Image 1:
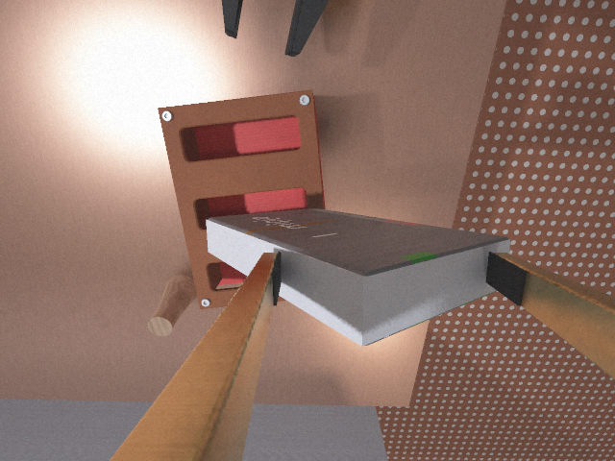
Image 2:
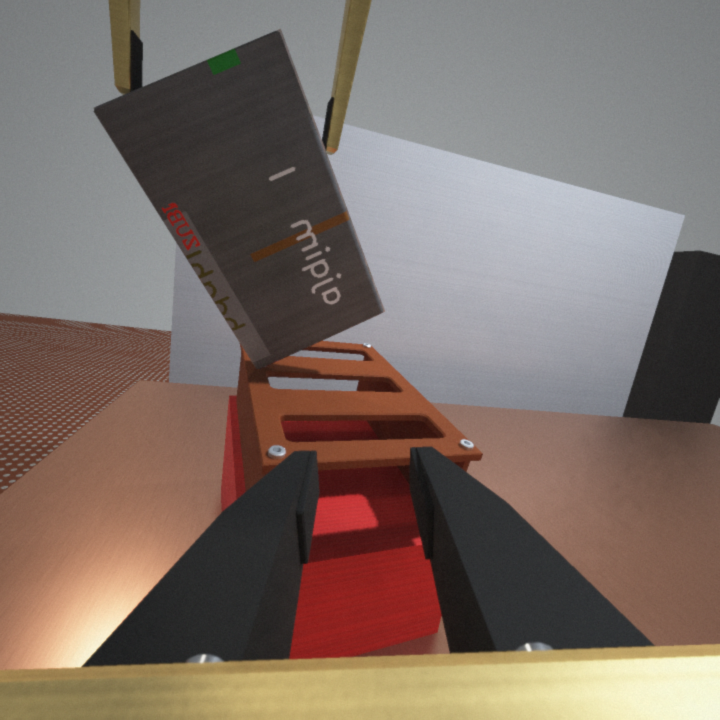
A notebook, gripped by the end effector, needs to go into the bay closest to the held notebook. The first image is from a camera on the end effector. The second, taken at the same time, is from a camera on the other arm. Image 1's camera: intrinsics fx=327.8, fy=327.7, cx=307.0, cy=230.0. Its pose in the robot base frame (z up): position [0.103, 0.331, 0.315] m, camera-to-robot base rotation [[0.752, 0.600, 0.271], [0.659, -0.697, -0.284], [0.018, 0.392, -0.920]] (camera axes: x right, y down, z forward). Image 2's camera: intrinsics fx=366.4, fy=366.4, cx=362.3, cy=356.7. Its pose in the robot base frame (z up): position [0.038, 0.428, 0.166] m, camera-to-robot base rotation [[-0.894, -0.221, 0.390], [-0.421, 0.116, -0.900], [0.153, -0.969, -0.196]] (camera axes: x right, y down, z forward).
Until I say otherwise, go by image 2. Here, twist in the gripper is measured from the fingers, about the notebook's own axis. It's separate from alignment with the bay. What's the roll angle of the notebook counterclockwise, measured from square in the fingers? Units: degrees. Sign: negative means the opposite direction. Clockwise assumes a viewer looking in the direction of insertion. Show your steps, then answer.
Across its leading end, its midline runs from (257, 362) to (379, 306)
Square in the fingers, that would run from (257, 362) to (380, 306)
So it's rolled about 1° counterclockwise
Final answer: 1
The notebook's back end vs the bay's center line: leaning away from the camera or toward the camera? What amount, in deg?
toward, 13°
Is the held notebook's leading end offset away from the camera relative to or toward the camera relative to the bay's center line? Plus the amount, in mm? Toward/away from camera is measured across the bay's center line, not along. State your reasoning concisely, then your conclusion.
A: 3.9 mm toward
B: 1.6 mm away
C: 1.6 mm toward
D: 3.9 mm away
Image 2: leading end at (318, 334), bay at (337, 381)
Image 1: leading end at (268, 228), bay at (251, 209)
Let g be the gap along the axis, d the offset away from image 2's camera, and s the offset to the right in image 2
s ≈ -14.4 mm
In image 2 it looks 22.6 mm out along the axis: 0.92 g + 0.4 d + 0.02 s = 22.6
In image 1 it looks 2.5 mm out along the axis: 0.25 g + 0.85 d + 0.46 s = 2.5
Solving: g = 23.2 mm, d = 3.9 mm
Final answer: D
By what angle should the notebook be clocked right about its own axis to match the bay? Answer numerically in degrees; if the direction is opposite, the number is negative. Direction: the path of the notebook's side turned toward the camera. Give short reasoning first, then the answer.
Across its leading end, its midline runs from (257, 362) to (379, 306)
Matched to the bay, that would run from (257, 366) to (377, 304)
So it's rolled about 7° left
Final answer: 7
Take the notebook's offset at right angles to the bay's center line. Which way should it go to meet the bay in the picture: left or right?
Right
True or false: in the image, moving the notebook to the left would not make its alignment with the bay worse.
False
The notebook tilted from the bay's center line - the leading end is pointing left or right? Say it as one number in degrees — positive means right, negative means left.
32
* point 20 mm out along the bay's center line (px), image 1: (246, 215)
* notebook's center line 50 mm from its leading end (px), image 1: (317, 243)
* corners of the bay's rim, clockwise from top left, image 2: (266, 370), (389, 376), (404, 391), (271, 387)
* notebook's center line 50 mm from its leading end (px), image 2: (275, 245)
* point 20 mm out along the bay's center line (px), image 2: (344, 347)
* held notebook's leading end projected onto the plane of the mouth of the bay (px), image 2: (311, 373)
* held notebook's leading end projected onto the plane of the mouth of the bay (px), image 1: (272, 219)
